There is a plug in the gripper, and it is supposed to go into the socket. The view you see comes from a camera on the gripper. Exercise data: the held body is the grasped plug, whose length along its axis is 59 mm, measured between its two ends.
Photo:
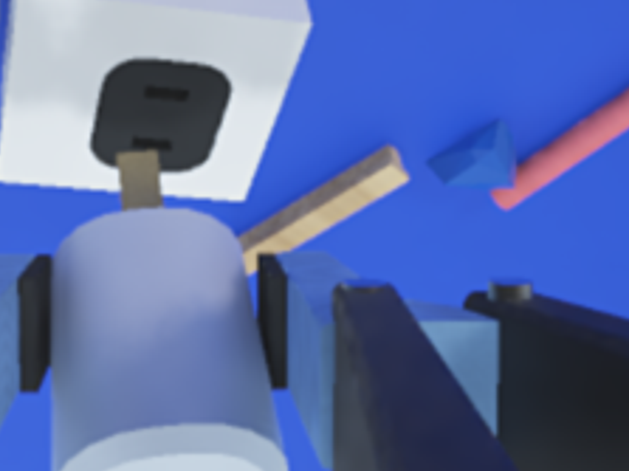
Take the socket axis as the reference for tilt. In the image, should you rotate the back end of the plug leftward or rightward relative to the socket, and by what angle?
Leftward, 2°
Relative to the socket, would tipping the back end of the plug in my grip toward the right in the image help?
No
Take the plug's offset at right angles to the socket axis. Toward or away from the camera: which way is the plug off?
Toward the camera
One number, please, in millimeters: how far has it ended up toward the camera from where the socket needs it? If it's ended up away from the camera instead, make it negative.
+5.1 mm
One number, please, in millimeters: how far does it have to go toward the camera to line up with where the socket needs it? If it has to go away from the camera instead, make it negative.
-5.1 mm
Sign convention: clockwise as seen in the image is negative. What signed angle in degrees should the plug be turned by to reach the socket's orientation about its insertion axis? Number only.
-12
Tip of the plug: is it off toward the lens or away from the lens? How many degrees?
Away from the lens, 8°
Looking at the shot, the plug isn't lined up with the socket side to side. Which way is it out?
Left
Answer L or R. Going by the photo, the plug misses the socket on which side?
L
